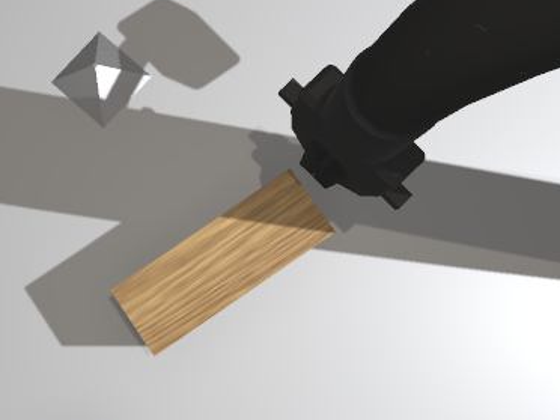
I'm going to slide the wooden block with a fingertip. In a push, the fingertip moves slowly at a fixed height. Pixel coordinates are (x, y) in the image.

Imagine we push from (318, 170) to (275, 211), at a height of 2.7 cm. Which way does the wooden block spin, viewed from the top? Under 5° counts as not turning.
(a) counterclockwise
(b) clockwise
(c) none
c
